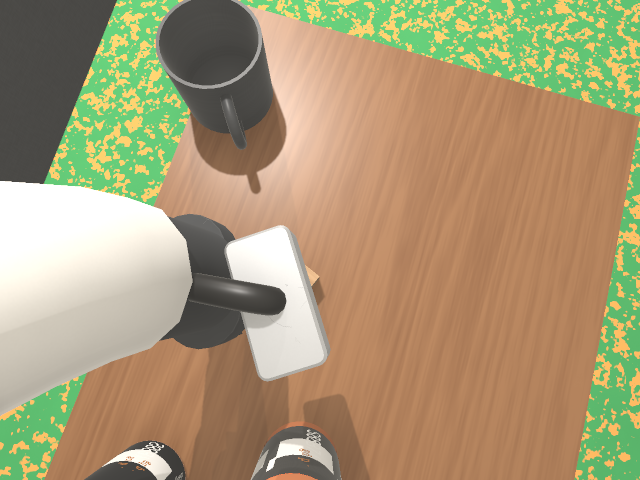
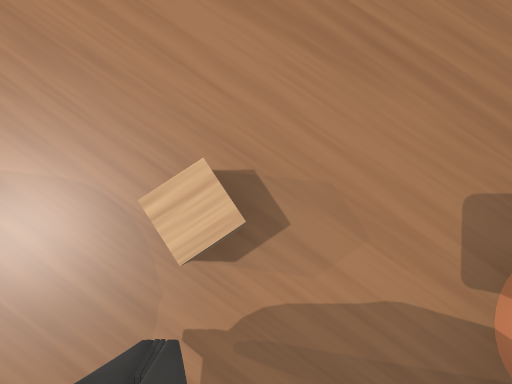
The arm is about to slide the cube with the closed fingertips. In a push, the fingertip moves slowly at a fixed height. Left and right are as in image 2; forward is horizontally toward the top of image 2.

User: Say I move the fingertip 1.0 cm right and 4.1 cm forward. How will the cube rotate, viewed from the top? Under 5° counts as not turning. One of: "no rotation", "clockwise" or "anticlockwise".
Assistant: no rotation

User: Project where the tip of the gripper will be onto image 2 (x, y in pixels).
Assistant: (191, 229)
